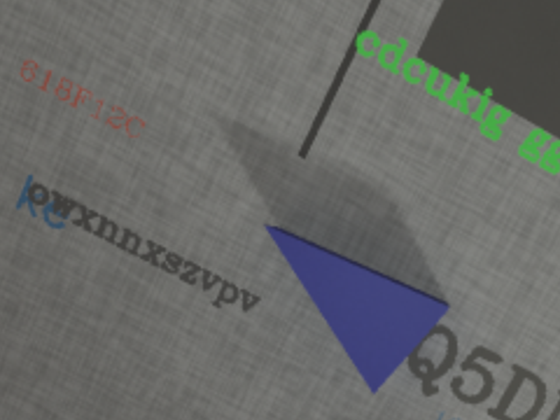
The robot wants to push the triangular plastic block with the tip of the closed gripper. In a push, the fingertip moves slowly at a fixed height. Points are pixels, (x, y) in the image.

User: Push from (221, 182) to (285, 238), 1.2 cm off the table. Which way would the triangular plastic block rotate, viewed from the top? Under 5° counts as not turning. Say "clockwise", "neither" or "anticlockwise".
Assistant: neither
